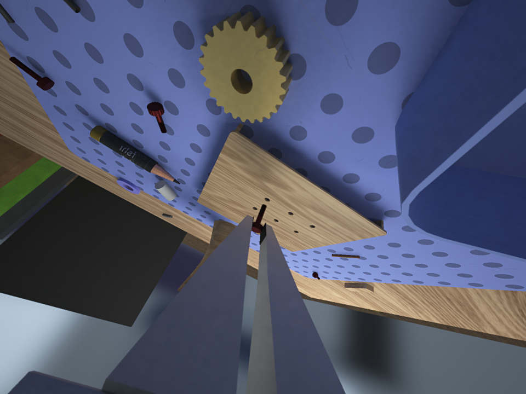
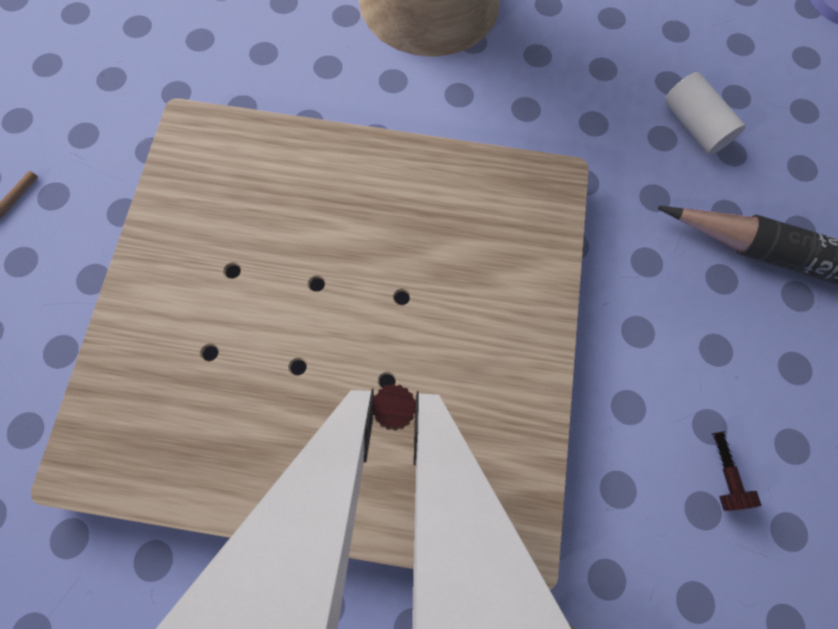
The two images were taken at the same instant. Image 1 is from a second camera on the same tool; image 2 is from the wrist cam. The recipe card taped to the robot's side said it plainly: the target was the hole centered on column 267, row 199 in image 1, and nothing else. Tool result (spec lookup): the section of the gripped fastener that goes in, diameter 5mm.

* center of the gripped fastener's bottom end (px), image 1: (264, 205)
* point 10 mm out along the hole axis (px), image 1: (264, 207)
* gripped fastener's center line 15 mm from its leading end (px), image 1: (259, 219)
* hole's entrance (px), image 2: (387, 381)
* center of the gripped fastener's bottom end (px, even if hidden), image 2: (395, 420)
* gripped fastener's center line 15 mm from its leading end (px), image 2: (394, 412)
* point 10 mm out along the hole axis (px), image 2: (386, 374)
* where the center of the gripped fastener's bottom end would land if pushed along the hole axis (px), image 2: (395, 427)
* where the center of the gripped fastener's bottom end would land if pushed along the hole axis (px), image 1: (269, 191)
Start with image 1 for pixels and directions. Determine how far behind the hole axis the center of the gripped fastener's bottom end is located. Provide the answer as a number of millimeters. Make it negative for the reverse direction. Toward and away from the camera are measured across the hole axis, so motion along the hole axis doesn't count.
-16.0
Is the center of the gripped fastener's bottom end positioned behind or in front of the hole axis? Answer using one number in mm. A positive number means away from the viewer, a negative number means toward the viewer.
-16.0
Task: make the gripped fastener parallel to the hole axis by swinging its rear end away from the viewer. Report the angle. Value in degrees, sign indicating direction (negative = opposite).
0
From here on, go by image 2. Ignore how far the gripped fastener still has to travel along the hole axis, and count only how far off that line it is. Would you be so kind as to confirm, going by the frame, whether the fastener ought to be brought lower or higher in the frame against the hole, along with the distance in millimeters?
Higher, 15.7 mm
